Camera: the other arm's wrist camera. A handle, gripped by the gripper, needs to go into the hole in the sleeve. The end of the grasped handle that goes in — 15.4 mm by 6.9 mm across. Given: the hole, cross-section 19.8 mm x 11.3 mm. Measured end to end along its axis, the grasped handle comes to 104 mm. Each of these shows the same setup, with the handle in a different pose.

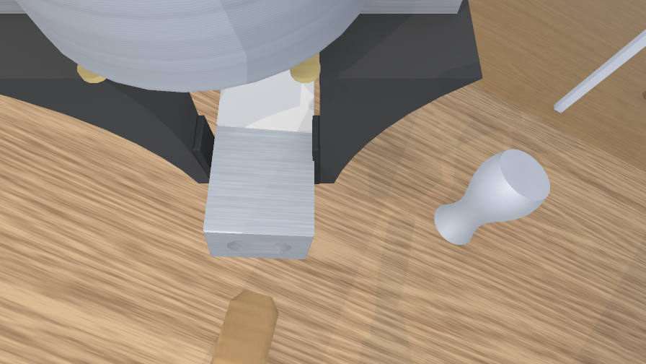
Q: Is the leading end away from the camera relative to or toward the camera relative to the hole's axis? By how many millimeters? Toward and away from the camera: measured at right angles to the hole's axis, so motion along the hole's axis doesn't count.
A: Away, 6.1 mm
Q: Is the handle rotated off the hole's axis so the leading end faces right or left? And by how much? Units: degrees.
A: Right, 12°
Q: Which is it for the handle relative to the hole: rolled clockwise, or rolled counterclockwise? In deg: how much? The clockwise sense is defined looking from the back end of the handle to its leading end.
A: Clockwise, 7°
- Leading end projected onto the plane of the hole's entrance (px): [260, 253]

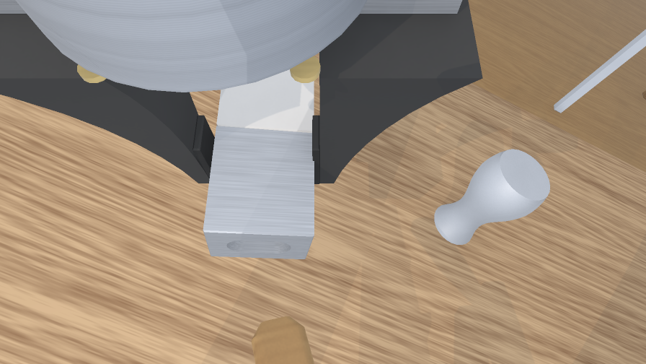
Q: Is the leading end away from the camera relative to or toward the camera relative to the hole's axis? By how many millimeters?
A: Away, 0.8 mm
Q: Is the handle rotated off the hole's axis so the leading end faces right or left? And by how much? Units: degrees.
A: Left, 14°
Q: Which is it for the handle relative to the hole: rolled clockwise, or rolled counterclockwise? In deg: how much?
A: 0°
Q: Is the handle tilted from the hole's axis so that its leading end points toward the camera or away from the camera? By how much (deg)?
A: Away, 16°
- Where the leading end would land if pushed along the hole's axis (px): [278, 248]

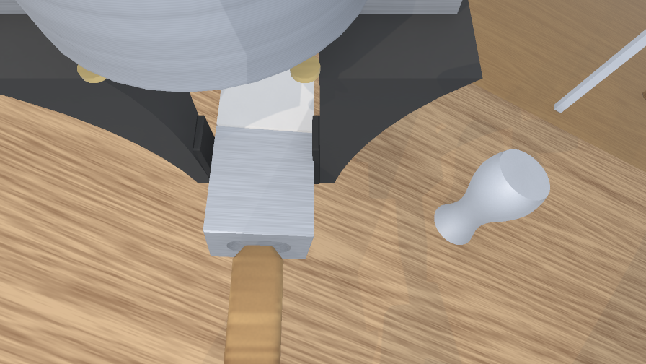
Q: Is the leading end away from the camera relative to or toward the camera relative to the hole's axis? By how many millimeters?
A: 0.0 mm
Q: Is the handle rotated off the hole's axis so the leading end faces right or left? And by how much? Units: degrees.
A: 0°
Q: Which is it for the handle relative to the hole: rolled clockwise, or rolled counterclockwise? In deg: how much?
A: 0°
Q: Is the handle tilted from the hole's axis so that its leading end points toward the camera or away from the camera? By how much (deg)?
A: 0°
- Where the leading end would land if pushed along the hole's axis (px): [259, 247]

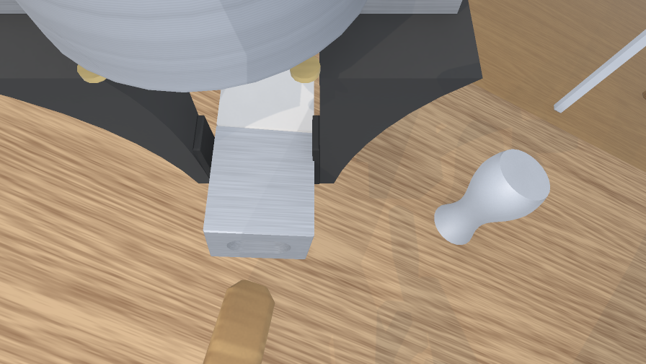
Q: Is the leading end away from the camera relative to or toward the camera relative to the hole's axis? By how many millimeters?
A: Away, 6.4 mm
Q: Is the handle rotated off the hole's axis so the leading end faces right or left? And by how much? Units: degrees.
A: Right, 10°
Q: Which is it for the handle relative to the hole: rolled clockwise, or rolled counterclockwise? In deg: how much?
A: Clockwise, 14°
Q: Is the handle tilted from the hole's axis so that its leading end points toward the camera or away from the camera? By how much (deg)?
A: Away, 16°
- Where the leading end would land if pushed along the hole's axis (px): [255, 253]

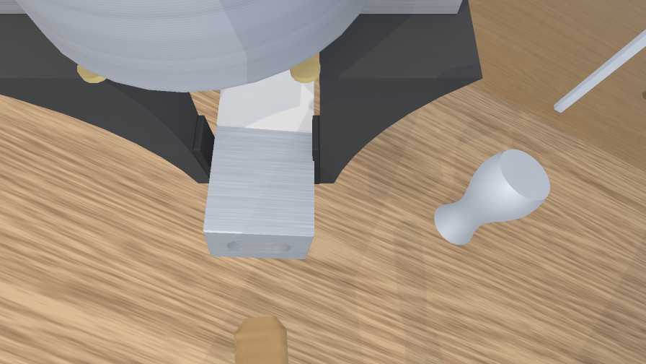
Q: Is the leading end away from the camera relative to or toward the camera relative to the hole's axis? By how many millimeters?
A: Away, 5.9 mm
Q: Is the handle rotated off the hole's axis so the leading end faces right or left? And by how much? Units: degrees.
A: Left, 5°
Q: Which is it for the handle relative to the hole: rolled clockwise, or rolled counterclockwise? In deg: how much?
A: Clockwise, 2°
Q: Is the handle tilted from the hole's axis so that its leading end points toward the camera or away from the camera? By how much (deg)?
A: Toward, 7°
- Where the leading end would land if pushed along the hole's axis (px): [263, 253]

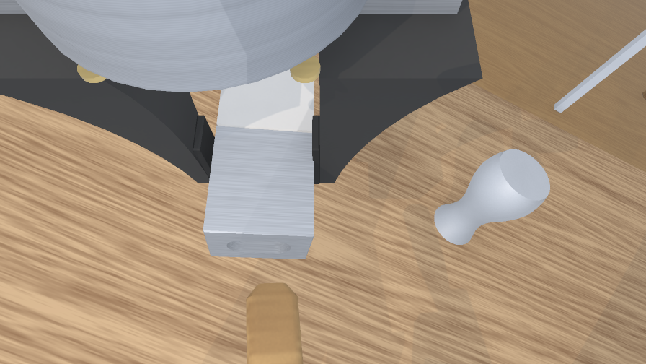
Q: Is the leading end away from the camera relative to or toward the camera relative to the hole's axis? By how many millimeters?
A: Away, 2.1 mm
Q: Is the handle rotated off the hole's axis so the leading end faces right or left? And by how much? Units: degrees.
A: Left, 5°
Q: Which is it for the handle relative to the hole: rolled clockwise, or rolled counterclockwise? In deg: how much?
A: Clockwise, 4°
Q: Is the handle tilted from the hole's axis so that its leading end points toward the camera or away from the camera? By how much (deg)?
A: Away, 7°
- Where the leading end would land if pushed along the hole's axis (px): [273, 249]

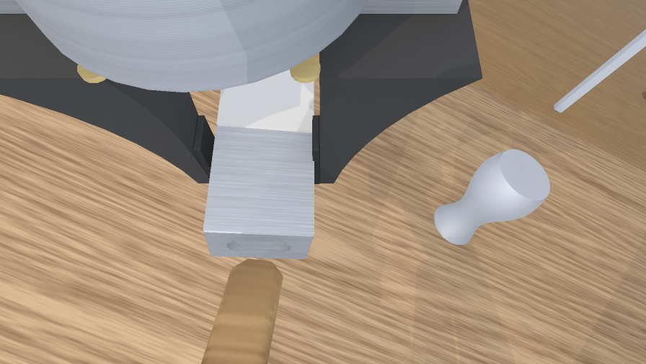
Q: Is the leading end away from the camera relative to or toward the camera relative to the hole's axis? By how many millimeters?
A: Toward, 2.1 mm
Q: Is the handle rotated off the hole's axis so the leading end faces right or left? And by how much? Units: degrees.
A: Right, 8°
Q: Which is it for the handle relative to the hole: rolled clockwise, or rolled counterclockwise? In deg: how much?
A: Counterclockwise, 5°
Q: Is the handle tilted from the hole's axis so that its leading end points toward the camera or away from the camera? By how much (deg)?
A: Away, 25°
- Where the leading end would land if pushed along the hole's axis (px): [260, 244]

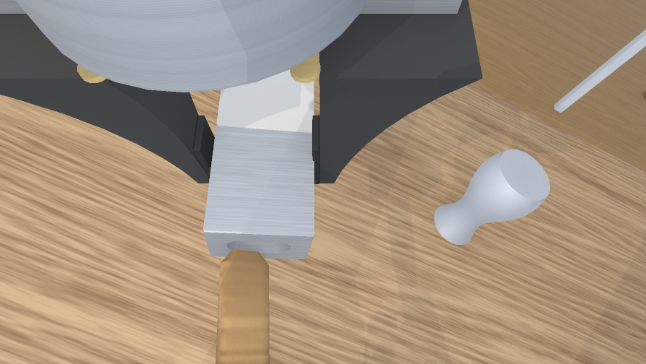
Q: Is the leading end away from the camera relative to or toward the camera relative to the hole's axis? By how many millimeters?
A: Away, 4.4 mm
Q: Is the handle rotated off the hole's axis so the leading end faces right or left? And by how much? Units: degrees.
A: Left, 3°
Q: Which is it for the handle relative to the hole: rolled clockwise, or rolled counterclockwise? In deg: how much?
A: Clockwise, 19°
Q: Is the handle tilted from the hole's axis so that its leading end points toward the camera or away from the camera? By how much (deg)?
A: Toward, 1°
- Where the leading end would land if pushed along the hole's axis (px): [245, 250]
